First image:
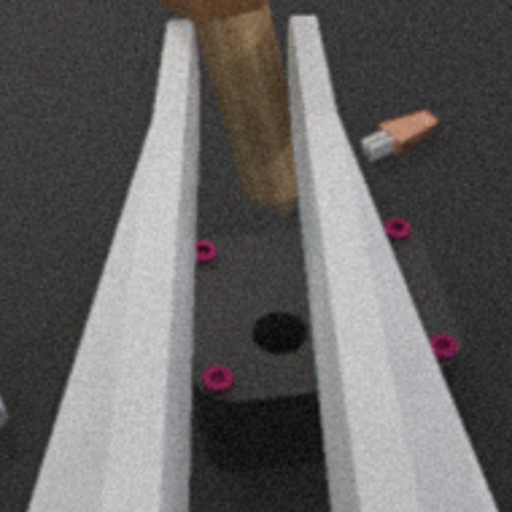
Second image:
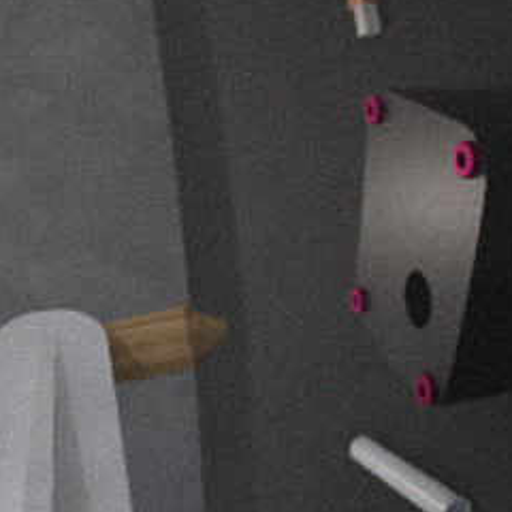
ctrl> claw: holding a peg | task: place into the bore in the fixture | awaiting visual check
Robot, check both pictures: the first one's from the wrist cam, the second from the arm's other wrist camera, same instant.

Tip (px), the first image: (284, 209)
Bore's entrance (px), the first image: (279, 332)
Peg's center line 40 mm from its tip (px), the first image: (235, 32)
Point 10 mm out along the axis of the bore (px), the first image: (279, 306)
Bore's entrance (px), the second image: (417, 299)
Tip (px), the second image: (226, 328)
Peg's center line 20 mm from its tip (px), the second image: (126, 351)
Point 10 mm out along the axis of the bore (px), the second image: (377, 304)
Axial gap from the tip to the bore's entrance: 44 mm
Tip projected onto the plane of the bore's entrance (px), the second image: (425, 305)
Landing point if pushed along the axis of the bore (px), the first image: (283, 343)
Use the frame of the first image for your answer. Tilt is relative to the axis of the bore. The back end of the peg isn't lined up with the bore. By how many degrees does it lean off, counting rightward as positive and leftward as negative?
-12°
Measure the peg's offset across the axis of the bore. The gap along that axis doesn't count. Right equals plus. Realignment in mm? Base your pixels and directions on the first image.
-1 mm
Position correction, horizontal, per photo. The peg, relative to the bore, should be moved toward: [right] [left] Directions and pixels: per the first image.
Left
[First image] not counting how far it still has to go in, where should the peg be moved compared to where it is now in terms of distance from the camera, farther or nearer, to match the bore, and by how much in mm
farther, 3 mm
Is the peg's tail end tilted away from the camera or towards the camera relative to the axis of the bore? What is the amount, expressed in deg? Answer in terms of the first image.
Away, 2 degrees
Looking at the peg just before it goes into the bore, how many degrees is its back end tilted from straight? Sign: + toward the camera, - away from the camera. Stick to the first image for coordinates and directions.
-2°
